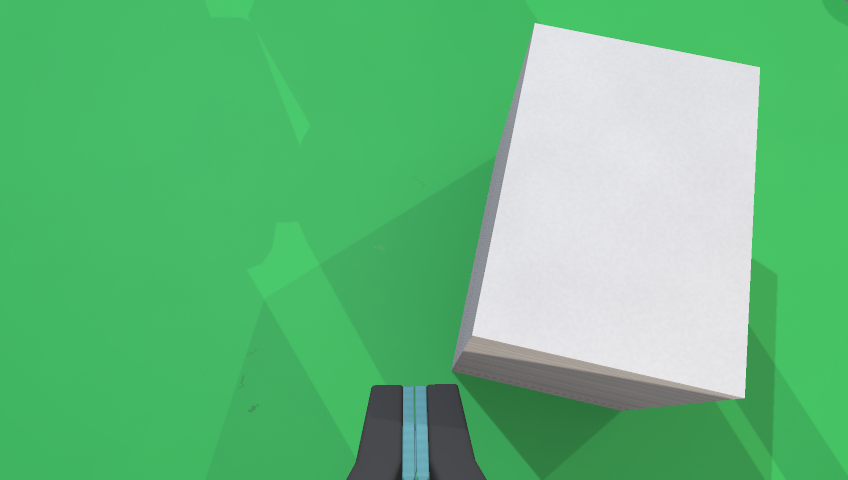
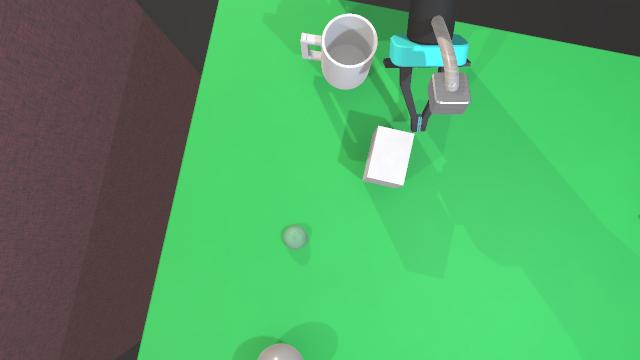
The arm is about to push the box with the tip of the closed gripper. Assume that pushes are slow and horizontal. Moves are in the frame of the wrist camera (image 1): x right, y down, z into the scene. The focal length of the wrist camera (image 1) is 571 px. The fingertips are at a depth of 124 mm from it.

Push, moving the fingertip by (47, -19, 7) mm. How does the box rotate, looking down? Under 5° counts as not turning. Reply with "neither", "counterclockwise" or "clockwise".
counterclockwise

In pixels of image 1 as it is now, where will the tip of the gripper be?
(619, 310)

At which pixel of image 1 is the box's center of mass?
(583, 240)

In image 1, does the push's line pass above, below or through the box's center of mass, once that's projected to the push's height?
Below it

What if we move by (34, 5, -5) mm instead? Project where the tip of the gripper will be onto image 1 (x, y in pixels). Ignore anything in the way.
(579, 431)

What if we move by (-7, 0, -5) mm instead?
(383, 408)

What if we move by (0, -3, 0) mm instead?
(414, 390)
